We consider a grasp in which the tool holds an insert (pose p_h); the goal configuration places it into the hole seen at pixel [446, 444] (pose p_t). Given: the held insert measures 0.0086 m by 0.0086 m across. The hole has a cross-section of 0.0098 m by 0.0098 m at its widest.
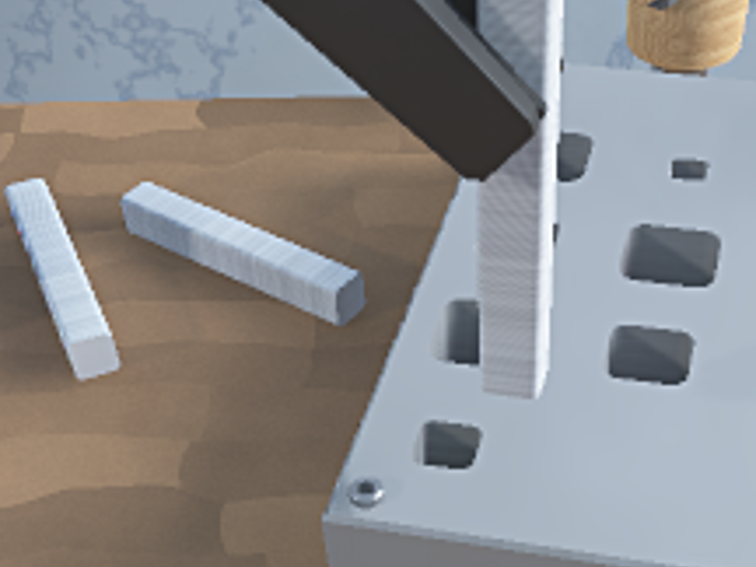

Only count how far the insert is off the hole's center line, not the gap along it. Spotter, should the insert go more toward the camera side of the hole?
No

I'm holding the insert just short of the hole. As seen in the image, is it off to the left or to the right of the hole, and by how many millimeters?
To the right, 10 mm

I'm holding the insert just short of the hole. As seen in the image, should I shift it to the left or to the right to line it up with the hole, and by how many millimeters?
To the left, 10 mm

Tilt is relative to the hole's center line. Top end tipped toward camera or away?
away
